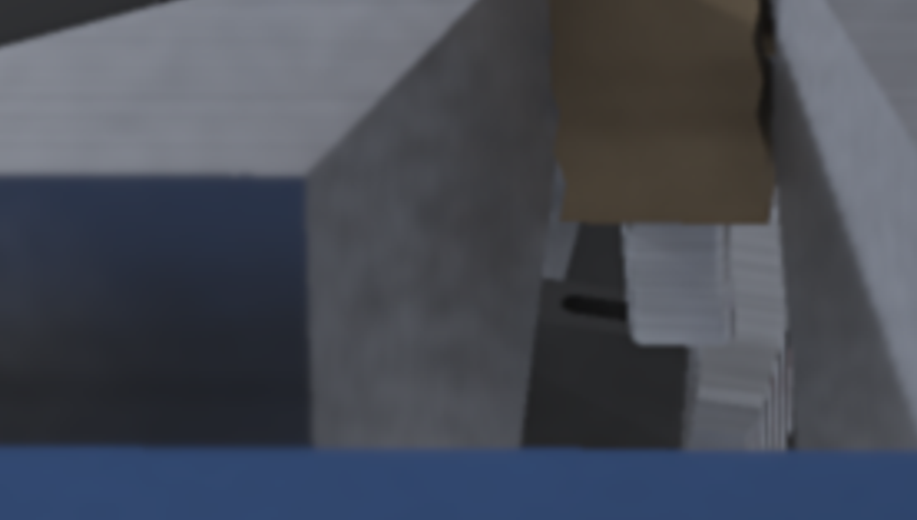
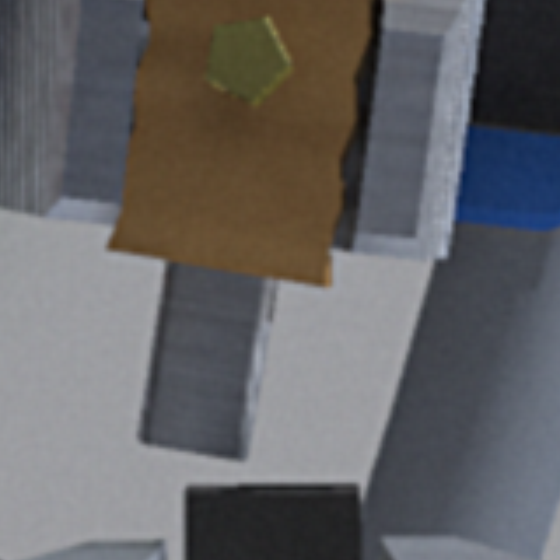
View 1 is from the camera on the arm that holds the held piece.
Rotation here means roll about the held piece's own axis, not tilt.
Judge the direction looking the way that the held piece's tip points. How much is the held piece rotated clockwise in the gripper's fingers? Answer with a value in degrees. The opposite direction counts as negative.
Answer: 7

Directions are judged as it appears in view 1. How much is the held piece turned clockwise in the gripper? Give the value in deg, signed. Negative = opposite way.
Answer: 7
